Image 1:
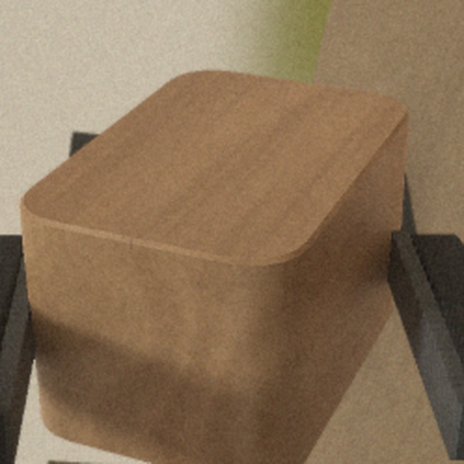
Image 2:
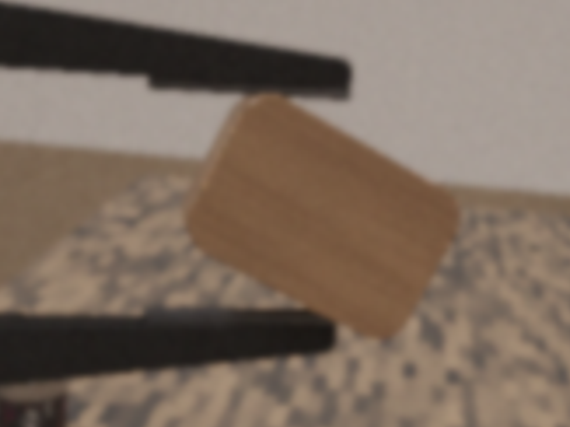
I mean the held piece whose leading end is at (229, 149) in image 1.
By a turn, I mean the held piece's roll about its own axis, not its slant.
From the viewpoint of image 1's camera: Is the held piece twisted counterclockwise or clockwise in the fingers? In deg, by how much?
26° clockwise
